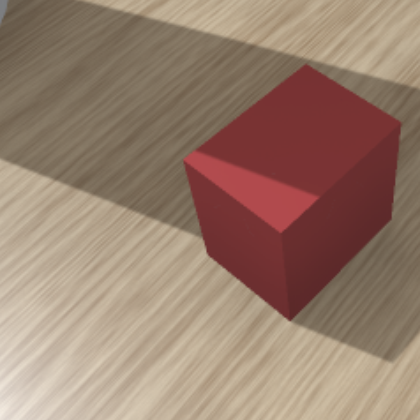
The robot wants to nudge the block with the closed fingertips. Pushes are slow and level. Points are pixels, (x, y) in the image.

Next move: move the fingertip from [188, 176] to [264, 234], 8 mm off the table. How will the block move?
It slides, and turns counterclockwise by about 40° (seen from above).
